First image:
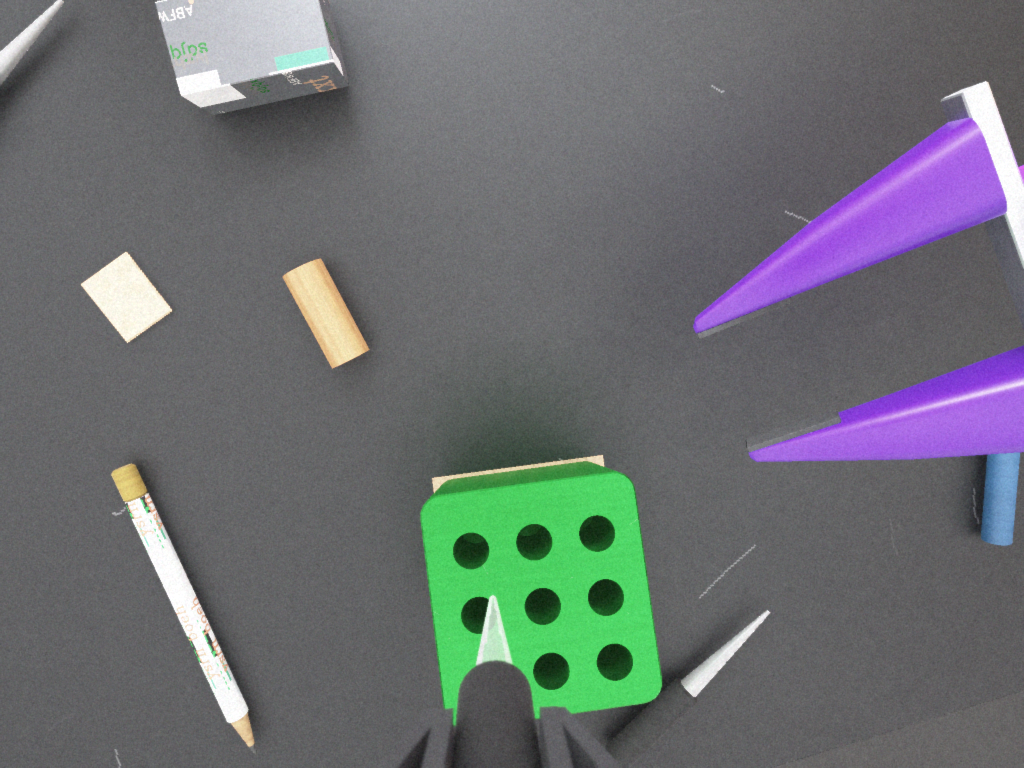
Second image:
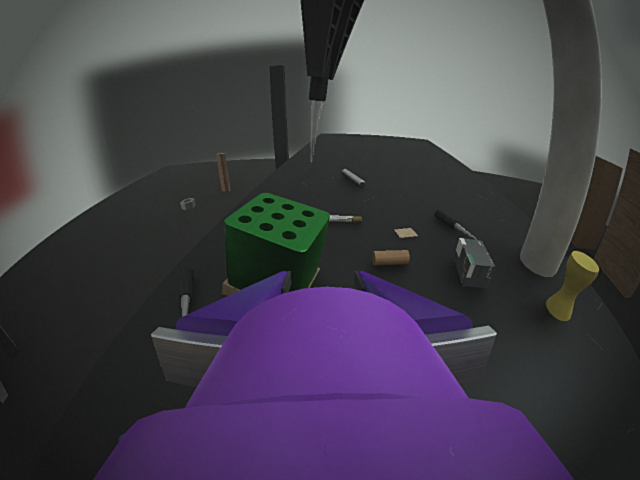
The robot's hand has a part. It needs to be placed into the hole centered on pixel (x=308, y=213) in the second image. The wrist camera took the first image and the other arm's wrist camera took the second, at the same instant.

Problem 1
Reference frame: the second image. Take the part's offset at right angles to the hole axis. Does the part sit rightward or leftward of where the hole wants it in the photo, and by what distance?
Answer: Leftward, 5.7 mm
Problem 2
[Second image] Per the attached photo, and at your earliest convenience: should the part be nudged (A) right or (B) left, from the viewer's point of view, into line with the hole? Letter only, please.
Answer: A
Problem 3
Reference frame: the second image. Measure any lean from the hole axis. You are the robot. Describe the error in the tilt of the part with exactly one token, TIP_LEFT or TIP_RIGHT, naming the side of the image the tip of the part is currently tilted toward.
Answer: TIP_RIGHT
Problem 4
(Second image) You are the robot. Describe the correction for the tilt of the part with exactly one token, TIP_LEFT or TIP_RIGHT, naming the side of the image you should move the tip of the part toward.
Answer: TIP_LEFT
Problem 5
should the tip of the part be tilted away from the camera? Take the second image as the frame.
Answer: yes
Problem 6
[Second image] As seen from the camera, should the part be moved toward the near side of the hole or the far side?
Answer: far
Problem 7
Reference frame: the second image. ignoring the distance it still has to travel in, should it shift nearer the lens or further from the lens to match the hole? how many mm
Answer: further from the lens, 5.3 mm
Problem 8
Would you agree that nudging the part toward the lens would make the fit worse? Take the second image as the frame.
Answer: Yes
